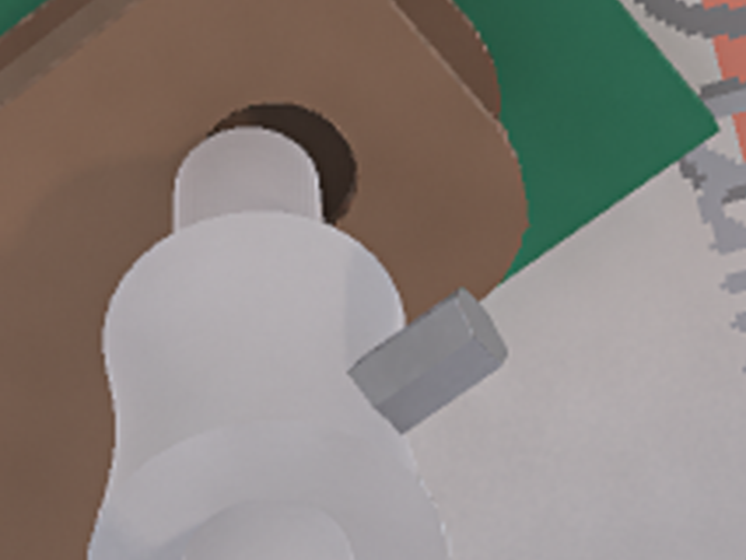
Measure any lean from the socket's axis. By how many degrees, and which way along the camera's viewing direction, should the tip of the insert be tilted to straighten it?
5° away from the camera

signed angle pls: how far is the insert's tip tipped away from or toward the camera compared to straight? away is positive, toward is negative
-5°

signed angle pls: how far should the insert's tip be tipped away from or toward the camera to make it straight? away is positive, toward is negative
+5°

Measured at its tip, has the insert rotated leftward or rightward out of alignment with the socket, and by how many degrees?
Leftward, 4°

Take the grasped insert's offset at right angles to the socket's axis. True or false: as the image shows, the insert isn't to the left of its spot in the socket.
False

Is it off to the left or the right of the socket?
left

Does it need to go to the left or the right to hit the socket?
right
